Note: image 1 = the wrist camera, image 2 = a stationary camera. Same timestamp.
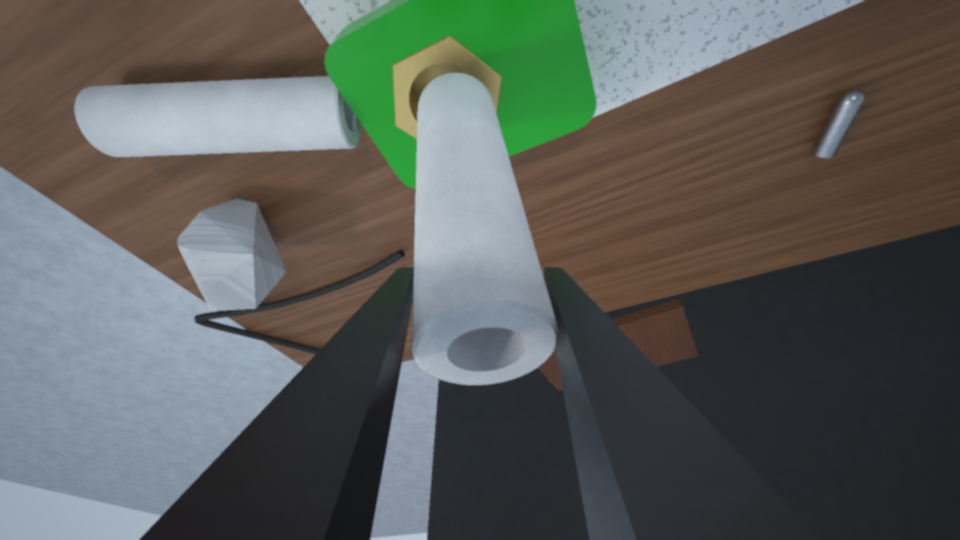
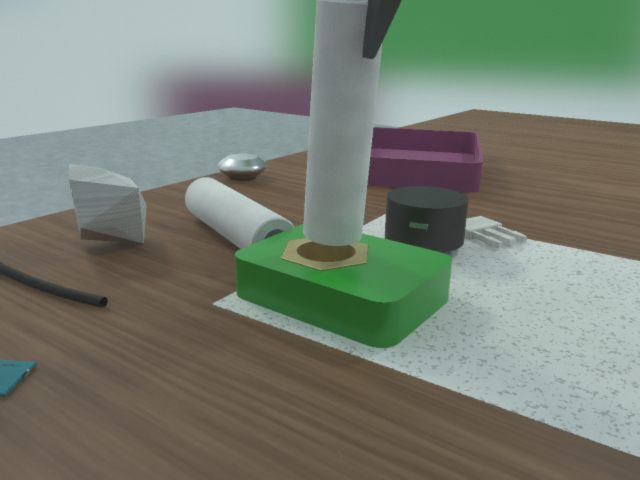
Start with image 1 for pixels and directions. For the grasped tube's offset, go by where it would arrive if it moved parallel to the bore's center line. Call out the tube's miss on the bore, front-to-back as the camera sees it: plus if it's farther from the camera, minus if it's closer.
-1.8 mm

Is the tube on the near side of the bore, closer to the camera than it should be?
Yes

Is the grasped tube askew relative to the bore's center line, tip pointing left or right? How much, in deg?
5° left

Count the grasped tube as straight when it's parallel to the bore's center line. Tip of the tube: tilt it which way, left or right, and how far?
5° to the right

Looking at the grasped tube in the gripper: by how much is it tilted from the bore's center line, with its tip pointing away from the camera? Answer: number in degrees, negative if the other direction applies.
1

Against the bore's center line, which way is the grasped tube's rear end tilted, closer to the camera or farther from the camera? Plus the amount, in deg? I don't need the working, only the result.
1° closer

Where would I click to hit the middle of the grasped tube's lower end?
[456, 112]

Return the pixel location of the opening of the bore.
[446, 103]

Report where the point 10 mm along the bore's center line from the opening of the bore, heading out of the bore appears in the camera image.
[445, 112]

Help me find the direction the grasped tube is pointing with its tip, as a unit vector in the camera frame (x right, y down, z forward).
[-0.10, -0.72, 0.69]

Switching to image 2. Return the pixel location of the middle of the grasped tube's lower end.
[332, 233]

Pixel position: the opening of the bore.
[326, 250]

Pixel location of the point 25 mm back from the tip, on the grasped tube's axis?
[335, 192]

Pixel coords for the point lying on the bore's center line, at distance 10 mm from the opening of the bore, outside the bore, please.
[326, 234]

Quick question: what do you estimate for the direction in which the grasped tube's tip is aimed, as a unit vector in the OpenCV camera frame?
[-0.07, 0.91, 0.42]

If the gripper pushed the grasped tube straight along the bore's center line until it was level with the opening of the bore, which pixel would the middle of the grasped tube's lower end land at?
[332, 253]

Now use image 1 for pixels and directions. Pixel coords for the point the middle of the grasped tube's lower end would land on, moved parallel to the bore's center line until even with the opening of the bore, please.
[457, 100]

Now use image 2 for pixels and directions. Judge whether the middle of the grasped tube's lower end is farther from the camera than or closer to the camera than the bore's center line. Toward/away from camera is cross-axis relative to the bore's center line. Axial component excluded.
Closer
